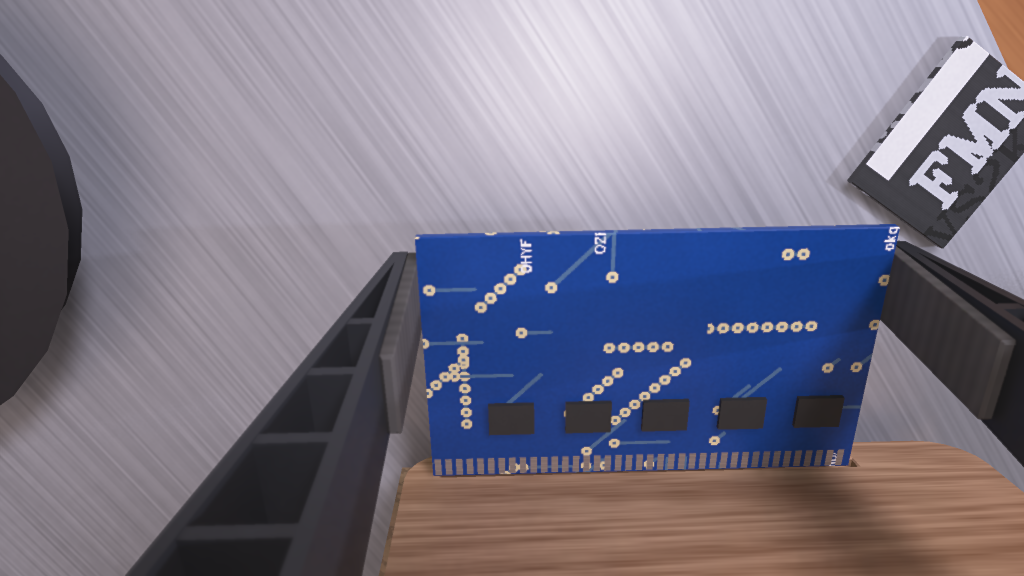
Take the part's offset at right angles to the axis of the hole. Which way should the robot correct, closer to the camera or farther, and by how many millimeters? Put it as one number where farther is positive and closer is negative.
+1.6 mm
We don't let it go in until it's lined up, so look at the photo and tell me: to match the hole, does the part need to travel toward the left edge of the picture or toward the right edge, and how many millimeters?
Toward the right edge, 1.7 mm
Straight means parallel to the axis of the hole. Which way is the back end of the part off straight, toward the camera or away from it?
Toward the camera, by 8°.
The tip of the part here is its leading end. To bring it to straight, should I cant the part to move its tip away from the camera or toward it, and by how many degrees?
Tip toward the camera, 8°
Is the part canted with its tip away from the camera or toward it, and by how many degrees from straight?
Tip away from the camera, 8°
